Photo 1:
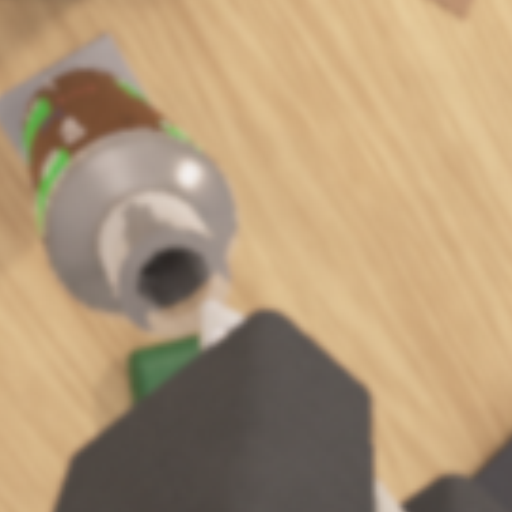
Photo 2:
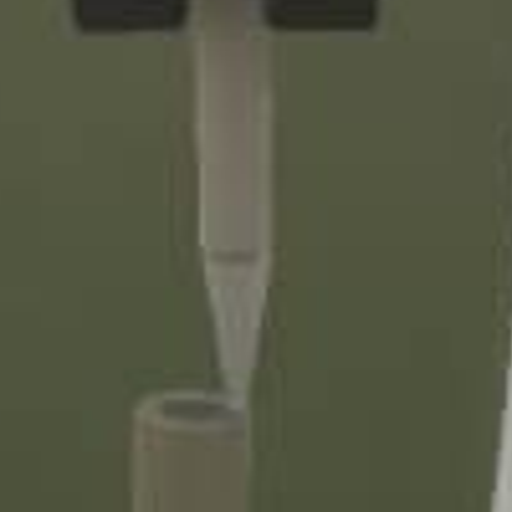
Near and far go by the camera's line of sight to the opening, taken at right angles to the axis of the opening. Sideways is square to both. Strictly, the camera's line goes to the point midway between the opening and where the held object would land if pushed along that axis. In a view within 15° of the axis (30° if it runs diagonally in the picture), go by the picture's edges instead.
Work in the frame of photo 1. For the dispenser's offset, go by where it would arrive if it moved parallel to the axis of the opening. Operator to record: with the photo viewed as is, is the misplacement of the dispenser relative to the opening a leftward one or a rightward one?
Rightward
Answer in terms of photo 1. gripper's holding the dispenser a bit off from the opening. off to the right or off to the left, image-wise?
to the right
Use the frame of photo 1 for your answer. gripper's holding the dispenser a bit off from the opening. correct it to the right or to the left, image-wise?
to the left
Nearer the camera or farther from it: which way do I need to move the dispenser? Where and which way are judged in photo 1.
Nearer the camera.
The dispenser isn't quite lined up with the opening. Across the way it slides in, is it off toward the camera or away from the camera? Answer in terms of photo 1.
away
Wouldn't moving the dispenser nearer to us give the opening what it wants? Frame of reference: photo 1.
Yes
